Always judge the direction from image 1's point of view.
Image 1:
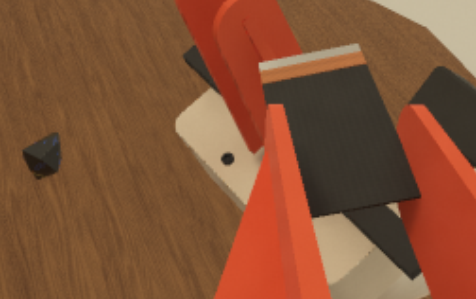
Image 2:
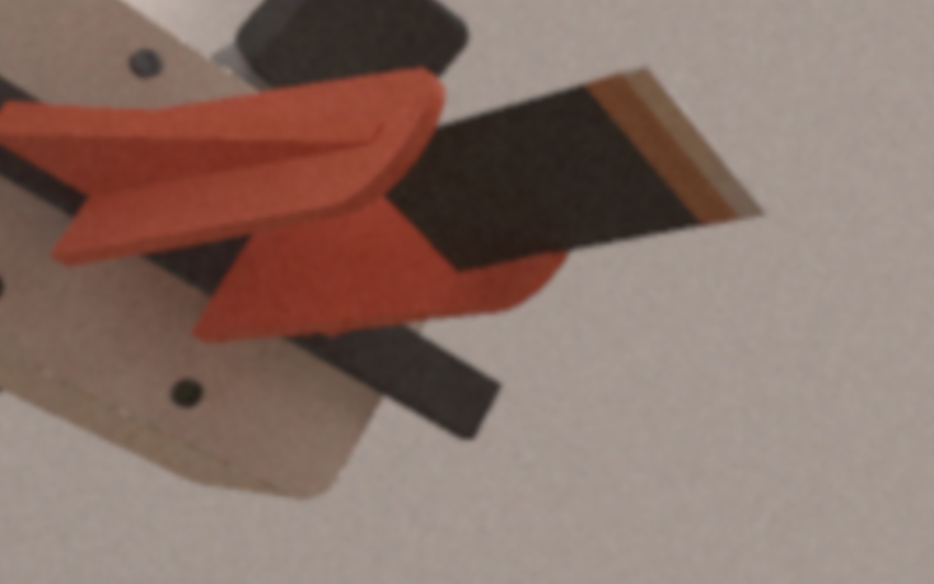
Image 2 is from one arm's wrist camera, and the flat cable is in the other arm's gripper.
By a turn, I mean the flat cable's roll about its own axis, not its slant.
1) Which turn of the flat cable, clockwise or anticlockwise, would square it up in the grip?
clockwise
